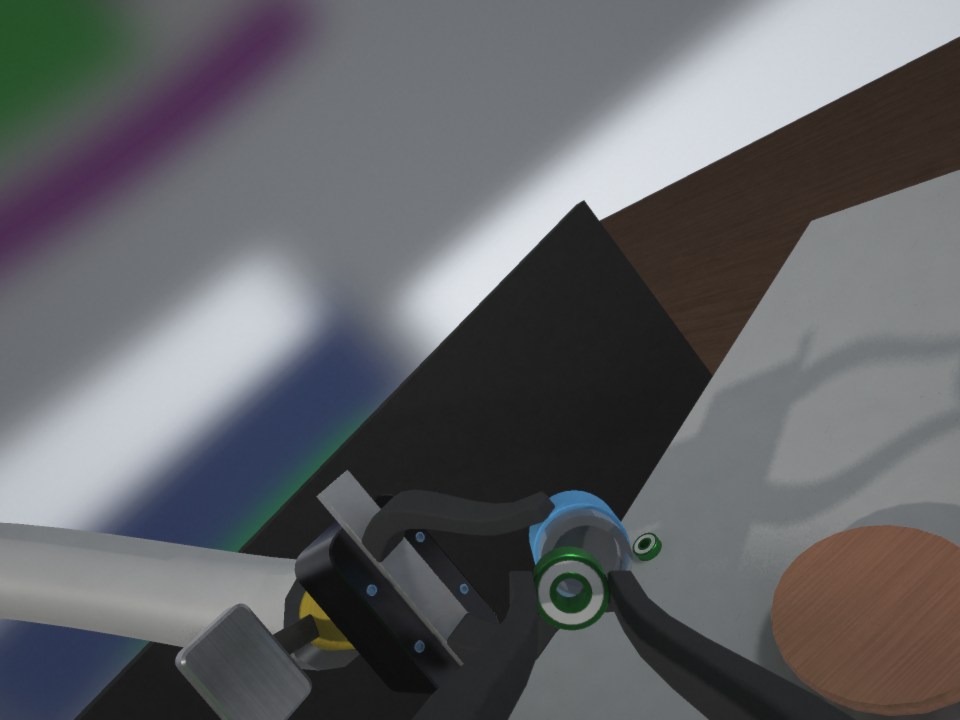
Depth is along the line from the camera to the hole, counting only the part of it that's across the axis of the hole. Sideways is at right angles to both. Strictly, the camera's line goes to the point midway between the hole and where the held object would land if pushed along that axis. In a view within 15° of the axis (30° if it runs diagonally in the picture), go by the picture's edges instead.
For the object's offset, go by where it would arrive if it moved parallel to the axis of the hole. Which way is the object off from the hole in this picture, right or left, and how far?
Left, 7.5 mm
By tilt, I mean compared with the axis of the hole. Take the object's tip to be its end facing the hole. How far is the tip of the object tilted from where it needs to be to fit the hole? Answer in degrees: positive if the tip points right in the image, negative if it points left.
+3°
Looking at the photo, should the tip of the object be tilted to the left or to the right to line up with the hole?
To the left.
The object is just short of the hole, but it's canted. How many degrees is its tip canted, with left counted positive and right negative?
-3°
